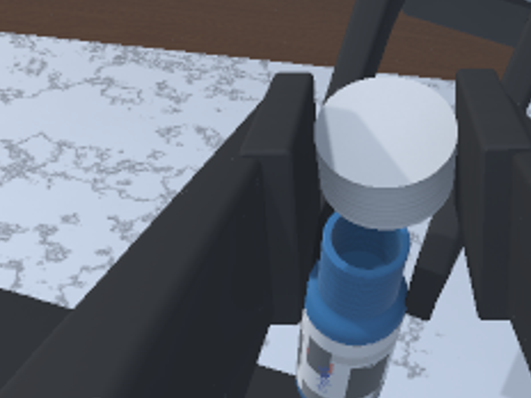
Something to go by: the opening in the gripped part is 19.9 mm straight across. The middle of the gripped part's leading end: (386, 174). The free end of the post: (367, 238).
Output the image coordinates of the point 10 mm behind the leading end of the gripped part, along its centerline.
(386, 139)
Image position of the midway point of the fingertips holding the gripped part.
(386, 141)
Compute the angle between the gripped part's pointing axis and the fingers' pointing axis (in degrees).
58
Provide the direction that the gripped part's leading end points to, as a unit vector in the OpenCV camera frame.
[0.00, 0.60, 0.80]
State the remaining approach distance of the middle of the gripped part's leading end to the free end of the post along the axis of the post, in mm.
28 mm
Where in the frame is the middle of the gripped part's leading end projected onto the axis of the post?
(383, 155)
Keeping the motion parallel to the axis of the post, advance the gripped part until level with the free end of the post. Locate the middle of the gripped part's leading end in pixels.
(370, 254)
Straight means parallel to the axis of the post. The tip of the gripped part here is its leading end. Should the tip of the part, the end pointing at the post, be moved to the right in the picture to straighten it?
No
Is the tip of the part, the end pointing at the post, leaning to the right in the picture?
Yes
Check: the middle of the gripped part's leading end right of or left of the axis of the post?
Right
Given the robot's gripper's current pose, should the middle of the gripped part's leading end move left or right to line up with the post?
Left
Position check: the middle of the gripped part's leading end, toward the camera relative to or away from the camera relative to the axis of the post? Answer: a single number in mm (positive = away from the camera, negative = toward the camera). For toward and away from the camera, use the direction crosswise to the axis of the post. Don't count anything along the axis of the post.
-4
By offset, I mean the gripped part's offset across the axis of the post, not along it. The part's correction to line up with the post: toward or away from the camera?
Away
